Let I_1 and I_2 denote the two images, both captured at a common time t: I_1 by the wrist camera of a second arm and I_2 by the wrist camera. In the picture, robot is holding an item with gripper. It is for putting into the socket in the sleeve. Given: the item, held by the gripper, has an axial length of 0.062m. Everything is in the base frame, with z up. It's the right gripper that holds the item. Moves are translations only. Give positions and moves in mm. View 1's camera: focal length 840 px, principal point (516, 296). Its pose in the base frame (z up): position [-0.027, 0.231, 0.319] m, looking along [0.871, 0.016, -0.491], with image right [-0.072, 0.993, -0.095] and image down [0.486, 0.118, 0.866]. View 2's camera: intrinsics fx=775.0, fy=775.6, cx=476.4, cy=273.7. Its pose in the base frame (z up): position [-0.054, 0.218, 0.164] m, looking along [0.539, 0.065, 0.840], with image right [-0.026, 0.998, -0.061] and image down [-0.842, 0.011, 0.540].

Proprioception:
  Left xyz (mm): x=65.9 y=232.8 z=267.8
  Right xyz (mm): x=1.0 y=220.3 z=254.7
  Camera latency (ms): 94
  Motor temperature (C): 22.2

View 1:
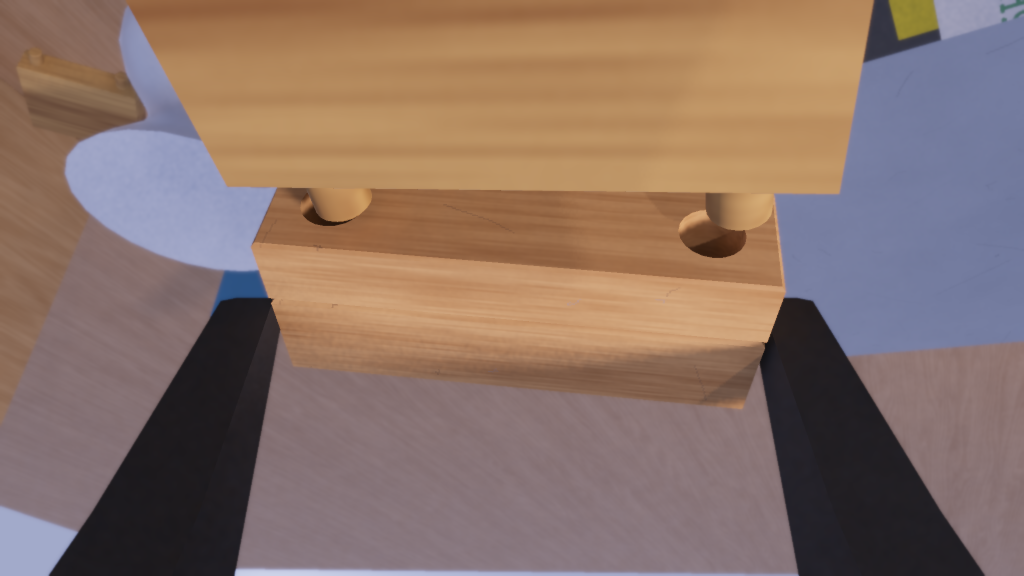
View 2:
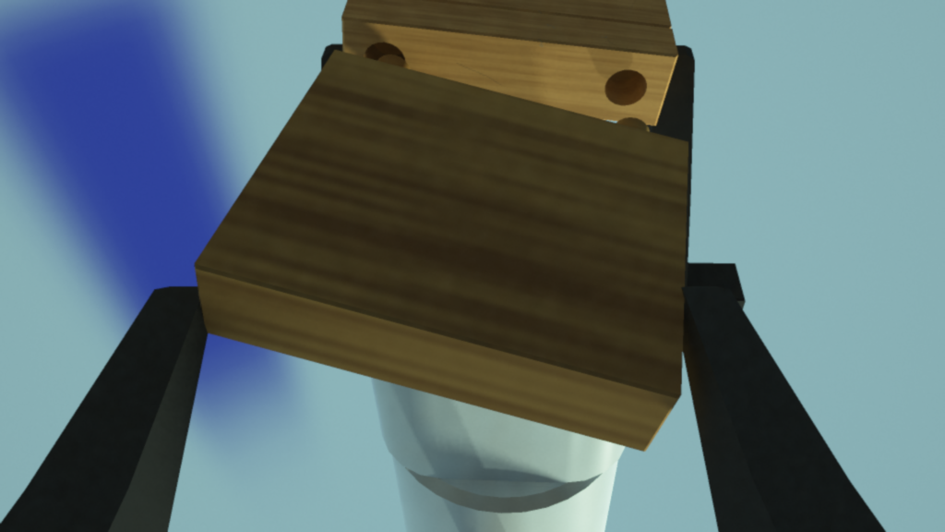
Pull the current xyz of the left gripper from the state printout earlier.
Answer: x=65.9 y=232.8 z=267.8
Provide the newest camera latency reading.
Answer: 94 ms
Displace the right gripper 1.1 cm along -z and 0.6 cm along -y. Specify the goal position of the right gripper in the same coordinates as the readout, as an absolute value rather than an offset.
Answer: x=1.0 y=214.3 z=243.7
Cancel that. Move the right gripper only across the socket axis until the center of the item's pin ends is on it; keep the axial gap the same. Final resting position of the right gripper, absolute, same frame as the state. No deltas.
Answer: x=1.6 y=218.8 z=252.2
